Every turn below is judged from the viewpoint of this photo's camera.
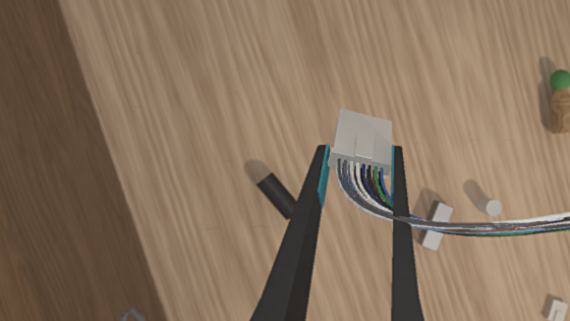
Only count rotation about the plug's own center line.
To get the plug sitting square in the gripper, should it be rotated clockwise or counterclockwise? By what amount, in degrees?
18° counterclockwise
